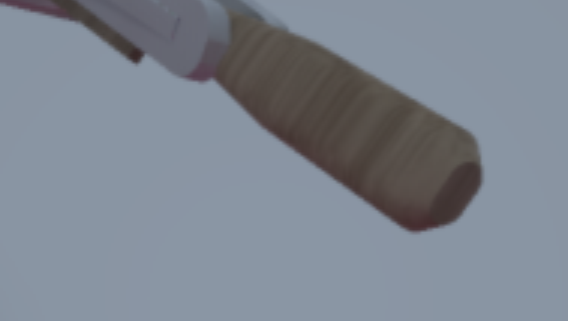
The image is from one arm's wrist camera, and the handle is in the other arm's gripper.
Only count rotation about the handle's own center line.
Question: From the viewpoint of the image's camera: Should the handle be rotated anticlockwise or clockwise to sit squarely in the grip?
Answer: anticlockwise

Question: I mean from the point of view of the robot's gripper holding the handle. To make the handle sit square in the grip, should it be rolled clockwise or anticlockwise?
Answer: clockwise
